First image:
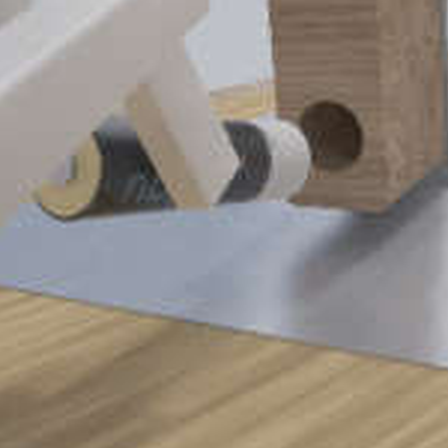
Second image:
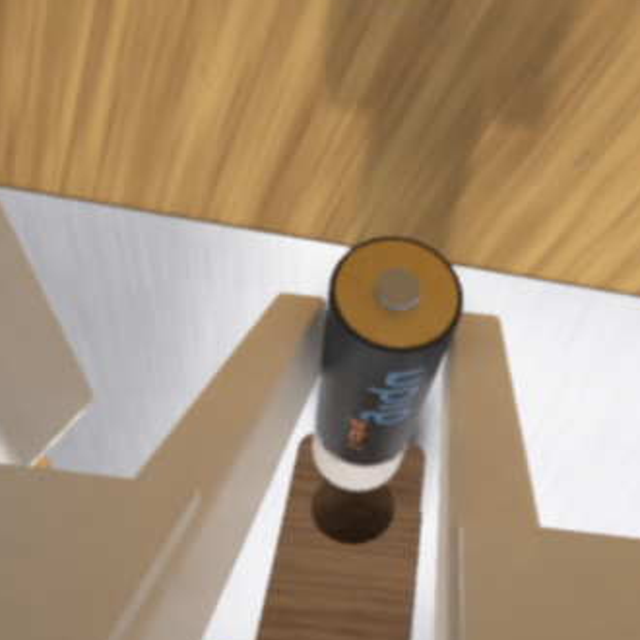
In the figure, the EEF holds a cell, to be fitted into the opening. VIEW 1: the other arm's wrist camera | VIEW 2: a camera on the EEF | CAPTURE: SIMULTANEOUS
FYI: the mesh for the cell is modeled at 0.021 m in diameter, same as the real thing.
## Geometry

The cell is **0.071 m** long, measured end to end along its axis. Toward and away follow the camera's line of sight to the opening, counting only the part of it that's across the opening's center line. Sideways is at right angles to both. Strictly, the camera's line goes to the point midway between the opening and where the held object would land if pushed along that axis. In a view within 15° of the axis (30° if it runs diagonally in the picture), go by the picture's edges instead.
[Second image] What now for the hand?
Tilt the cell's tail end 4.6° left and 14.9° to the far side, pivoting on its tip. Move the cell 0.9 mm left and 1.0 mm to the far side. Then guide it straight in.
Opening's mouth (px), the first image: (329, 136)
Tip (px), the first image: (278, 159)
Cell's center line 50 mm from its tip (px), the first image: (140, 165)
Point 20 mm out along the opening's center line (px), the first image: (297, 154)
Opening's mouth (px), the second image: (353, 506)
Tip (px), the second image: (357, 447)
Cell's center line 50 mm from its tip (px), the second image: (382, 350)
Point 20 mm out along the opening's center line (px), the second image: (353, 464)
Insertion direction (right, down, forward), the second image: [-0.04, 0.63, 0.77]
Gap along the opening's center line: 28.7 mm
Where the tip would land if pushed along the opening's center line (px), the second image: (356, 510)
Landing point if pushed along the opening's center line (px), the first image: (326, 133)
